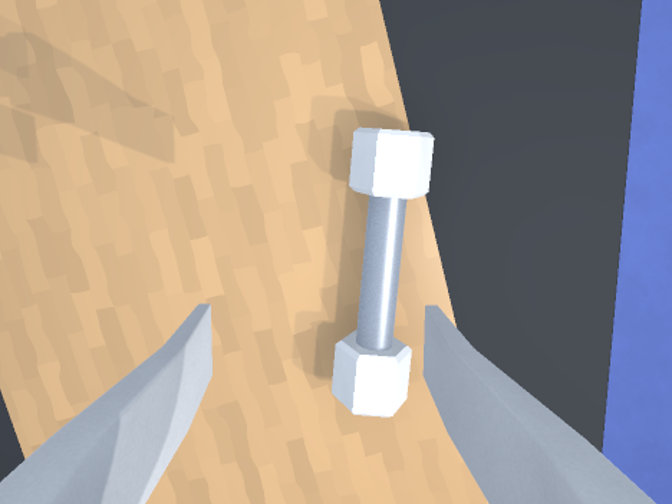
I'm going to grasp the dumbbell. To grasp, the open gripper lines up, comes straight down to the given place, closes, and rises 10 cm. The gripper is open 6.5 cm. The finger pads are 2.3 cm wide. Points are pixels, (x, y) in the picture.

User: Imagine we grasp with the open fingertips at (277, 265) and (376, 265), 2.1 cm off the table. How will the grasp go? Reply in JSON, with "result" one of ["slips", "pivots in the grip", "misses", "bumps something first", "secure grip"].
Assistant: {"result": "bumps something first"}
